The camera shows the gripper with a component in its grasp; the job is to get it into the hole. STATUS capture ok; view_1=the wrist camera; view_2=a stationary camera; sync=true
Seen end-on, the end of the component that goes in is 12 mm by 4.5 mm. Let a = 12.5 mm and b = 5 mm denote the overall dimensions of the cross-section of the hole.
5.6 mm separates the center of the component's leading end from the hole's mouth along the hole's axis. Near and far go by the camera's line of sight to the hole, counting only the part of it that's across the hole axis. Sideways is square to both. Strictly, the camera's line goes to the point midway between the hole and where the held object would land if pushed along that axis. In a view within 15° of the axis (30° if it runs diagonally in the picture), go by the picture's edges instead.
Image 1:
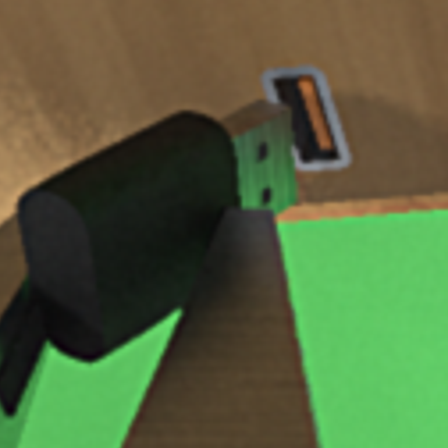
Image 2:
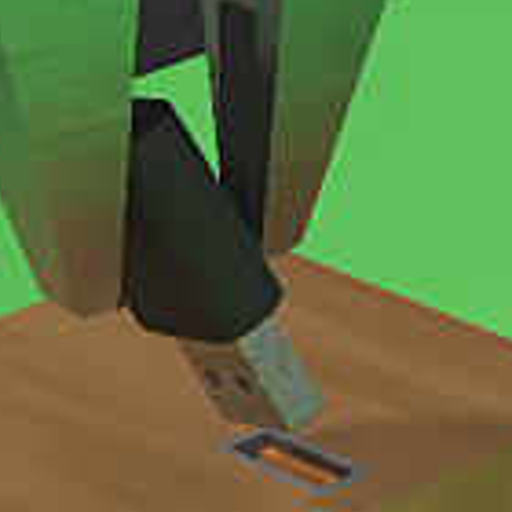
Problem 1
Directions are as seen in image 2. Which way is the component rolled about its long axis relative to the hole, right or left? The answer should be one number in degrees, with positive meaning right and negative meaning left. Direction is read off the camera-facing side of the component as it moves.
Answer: -6
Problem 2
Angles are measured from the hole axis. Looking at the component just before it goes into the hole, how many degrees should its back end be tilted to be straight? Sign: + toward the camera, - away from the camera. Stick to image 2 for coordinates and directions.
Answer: -3°
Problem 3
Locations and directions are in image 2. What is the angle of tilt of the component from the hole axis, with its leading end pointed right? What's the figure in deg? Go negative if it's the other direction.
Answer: 27
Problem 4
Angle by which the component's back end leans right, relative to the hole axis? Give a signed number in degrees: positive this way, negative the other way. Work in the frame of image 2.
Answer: -27
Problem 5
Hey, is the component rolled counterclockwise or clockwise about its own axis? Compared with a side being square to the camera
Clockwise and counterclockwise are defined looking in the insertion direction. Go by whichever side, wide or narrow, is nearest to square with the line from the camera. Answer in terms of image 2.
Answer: Counterclockwise
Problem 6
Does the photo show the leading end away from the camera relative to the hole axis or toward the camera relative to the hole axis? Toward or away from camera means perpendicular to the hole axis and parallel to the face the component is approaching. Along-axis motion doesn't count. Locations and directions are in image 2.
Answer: Toward
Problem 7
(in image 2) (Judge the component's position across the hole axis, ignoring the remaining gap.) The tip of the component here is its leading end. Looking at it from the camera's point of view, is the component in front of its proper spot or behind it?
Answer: front
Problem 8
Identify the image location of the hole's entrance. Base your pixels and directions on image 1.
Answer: (307, 119)
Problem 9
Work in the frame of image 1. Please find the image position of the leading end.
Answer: (278, 151)
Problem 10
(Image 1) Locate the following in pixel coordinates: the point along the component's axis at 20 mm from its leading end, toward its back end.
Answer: (158, 222)
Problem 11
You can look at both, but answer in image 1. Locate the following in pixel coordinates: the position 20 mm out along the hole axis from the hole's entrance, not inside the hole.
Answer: (273, 235)
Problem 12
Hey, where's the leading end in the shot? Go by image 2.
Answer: (274, 413)
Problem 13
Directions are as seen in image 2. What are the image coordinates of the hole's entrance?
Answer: (292, 460)
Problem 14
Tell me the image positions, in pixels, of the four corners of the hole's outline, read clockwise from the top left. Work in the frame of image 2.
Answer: (228, 448), (265, 431), (357, 472), (319, 489)
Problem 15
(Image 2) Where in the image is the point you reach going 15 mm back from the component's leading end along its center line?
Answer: (197, 286)
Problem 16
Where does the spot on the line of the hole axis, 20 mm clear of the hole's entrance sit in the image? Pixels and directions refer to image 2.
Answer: (290, 264)
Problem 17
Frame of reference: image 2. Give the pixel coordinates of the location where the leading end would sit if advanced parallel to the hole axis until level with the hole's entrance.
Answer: (275, 467)
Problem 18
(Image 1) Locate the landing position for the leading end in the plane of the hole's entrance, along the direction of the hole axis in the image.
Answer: (287, 121)
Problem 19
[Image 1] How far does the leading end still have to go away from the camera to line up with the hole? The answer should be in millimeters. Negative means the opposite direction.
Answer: -1.1
